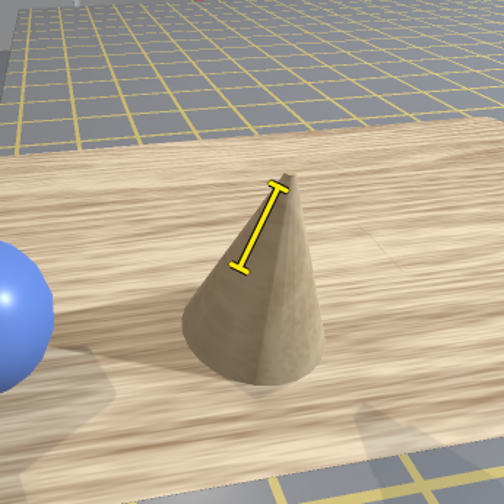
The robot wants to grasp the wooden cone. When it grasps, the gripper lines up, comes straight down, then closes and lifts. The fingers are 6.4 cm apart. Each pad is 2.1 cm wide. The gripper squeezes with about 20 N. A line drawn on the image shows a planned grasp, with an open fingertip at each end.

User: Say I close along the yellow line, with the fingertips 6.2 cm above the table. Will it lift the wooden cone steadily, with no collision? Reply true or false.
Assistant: true
